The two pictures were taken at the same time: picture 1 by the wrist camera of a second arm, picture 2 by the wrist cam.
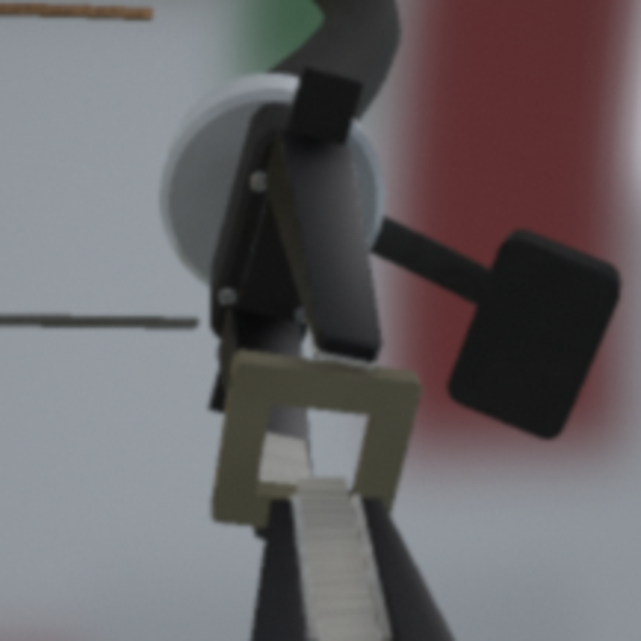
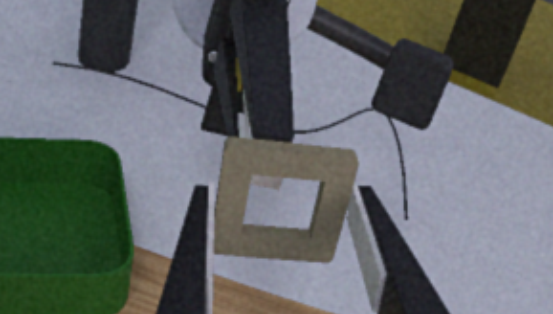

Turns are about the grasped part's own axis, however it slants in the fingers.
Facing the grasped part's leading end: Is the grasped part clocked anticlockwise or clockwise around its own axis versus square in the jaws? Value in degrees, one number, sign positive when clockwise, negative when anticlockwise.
-6
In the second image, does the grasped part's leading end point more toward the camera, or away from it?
Away
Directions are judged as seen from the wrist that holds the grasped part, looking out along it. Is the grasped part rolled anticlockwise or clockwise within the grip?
Clockwise
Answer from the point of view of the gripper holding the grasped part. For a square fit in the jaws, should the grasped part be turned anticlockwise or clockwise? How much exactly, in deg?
Anticlockwise, 6 degrees
